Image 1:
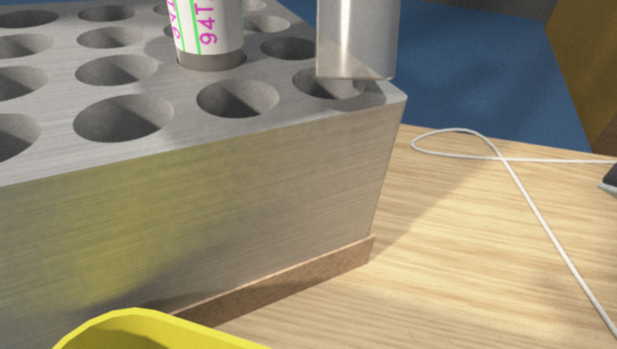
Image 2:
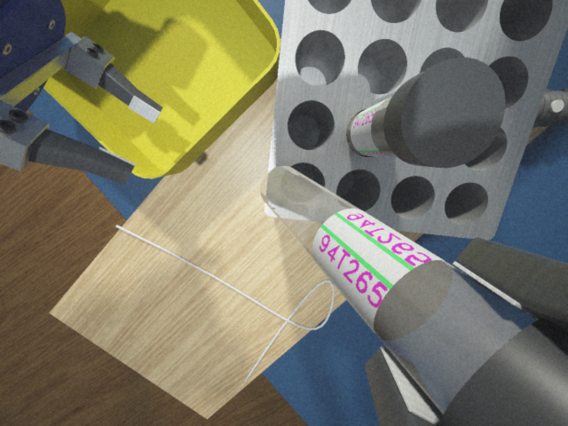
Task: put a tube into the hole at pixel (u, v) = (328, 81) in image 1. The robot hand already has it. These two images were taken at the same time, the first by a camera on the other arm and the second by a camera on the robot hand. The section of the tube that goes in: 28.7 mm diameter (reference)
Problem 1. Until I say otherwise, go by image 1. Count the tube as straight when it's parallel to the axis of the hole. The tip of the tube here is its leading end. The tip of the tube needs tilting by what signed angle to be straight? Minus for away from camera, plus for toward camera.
-24°

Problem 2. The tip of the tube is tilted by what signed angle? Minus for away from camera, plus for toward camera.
+24°

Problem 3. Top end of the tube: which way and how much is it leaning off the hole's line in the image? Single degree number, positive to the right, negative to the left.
-6°

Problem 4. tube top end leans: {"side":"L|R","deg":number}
{"side":"L","deg":6}

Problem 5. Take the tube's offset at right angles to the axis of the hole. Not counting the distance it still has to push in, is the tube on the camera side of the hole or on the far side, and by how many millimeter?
On the camera side, 11.2 mm.

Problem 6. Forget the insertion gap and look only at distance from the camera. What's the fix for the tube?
Move it away from the camera.

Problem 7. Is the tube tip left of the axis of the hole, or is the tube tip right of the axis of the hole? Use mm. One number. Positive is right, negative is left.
9.9

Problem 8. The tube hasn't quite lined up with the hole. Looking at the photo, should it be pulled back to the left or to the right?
It should be pulled back to the left.

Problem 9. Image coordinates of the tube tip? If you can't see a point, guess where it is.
(354, 79)

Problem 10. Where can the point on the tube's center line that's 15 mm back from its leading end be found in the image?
(356, 35)

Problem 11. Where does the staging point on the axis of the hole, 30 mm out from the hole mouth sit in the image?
(336, 2)

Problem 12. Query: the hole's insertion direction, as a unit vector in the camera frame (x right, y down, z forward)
[-0.06, 0.75, 0.66]

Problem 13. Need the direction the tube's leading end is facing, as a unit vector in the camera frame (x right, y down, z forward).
[-0.01, 0.96, 0.29]

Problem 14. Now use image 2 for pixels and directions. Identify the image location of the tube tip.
(280, 187)

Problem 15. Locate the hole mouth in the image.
(302, 185)

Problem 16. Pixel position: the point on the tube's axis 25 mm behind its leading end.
(297, 201)

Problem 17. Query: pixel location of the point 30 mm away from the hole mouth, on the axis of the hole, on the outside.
(307, 192)

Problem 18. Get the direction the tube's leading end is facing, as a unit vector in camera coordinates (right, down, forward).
[-0.37, -0.40, 0.84]

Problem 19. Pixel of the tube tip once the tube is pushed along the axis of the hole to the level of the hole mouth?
(280, 185)

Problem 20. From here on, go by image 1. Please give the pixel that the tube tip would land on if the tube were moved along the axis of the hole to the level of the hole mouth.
(351, 97)
